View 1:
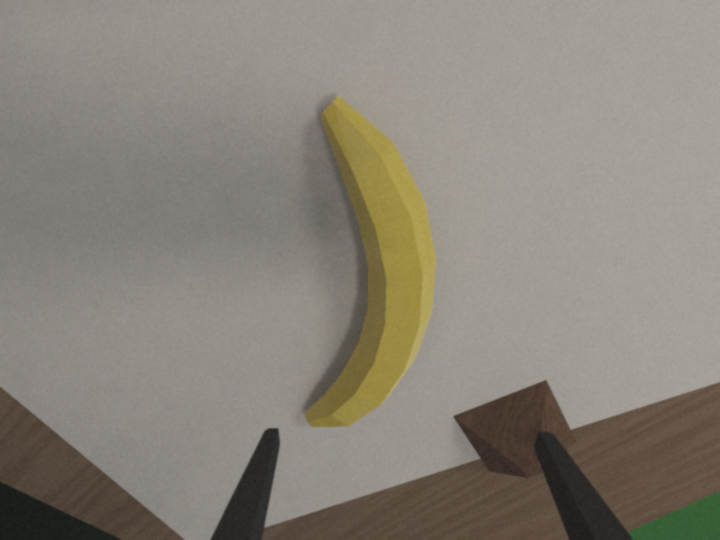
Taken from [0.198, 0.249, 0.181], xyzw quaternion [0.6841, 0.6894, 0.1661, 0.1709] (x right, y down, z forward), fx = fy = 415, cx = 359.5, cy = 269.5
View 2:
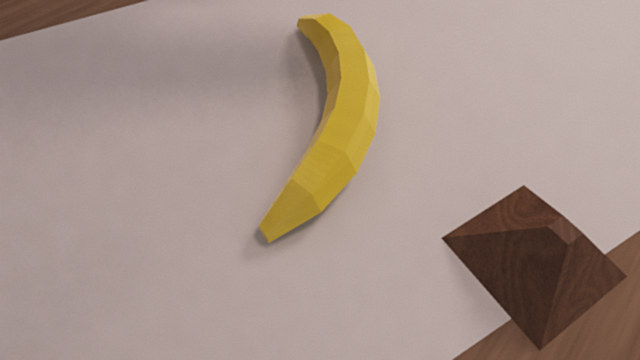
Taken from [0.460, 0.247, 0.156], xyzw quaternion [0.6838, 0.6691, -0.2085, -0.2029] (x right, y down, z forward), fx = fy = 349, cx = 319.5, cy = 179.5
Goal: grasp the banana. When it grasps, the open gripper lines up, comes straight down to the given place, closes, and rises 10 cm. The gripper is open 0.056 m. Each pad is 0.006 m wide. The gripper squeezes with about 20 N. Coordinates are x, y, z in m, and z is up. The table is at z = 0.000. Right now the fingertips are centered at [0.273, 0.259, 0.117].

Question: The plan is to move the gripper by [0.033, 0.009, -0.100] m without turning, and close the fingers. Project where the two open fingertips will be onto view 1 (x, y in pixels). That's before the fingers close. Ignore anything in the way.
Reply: [342, 310] and [462, 312]

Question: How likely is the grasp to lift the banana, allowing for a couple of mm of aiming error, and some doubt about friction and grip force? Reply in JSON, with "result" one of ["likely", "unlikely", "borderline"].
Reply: {"result": "borderline"}
